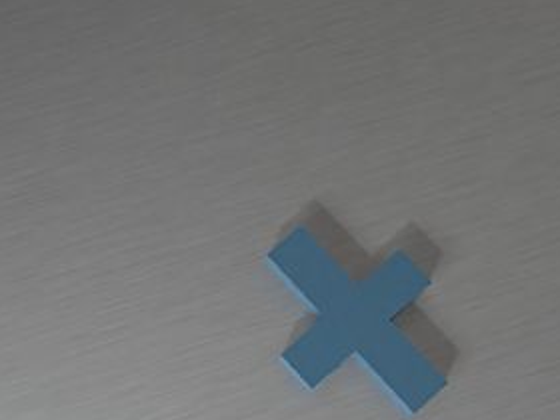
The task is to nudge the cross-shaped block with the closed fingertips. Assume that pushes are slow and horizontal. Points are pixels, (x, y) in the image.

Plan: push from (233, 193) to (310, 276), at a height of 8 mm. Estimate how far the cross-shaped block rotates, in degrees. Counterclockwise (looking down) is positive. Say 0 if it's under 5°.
0
